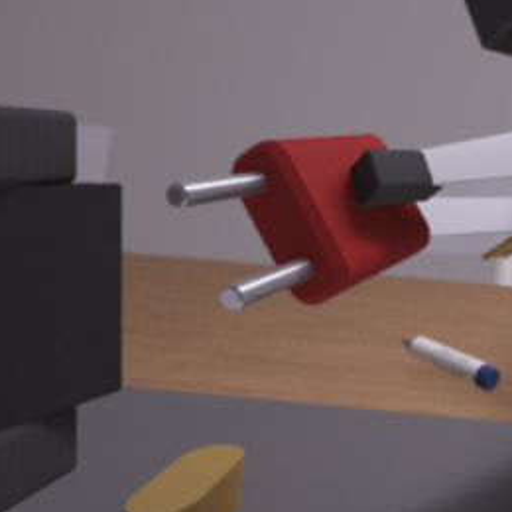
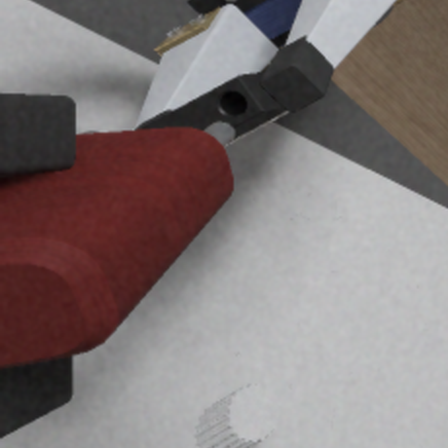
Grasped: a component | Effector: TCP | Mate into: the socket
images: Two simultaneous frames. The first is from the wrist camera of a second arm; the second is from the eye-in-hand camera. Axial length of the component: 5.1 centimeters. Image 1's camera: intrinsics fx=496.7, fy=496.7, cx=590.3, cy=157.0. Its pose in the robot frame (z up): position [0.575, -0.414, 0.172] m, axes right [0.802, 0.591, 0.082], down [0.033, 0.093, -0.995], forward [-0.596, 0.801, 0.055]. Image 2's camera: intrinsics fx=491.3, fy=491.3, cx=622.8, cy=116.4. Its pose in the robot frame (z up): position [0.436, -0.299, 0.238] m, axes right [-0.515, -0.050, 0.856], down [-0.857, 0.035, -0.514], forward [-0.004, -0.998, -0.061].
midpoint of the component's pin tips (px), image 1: [202, 247]
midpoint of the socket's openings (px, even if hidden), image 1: [107, 283]
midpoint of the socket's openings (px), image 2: [191, 125]
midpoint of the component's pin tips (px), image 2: [161, 136]
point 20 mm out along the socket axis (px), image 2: [105, 147]
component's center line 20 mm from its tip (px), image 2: [90, 184]
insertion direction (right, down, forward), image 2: [-0.13, -0.17, 0.98]
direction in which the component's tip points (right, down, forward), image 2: [-0.31, -0.32, 0.89]
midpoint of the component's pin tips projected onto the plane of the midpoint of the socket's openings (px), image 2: [207, 124]
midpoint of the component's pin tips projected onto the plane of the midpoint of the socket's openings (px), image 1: [103, 262]
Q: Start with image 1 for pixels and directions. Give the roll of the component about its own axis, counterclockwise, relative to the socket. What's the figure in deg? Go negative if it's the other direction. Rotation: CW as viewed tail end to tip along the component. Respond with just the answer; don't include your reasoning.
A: -28
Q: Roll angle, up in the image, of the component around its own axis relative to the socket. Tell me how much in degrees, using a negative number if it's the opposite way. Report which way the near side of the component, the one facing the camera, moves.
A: +28
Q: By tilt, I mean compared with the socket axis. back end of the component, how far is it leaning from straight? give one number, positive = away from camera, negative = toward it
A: +13°
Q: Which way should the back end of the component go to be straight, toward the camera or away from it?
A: Toward the camera, by 13°.
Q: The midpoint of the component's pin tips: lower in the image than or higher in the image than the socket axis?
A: higher
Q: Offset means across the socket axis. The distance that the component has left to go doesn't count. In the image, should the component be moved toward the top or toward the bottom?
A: Bottom
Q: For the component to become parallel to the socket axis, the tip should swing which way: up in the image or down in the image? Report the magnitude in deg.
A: 7° up
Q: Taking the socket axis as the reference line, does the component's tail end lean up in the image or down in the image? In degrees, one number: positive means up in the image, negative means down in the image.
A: +7
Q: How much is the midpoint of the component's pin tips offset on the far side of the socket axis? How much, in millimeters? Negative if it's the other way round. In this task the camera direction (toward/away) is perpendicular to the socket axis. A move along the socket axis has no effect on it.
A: +1
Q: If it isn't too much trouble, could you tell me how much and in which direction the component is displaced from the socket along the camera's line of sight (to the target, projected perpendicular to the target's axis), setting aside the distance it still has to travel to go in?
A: 1 mm away from the camera
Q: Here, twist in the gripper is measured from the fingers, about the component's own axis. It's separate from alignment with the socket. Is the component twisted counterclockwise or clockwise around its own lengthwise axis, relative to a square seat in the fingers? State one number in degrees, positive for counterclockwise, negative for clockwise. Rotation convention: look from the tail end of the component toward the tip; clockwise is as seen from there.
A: +5
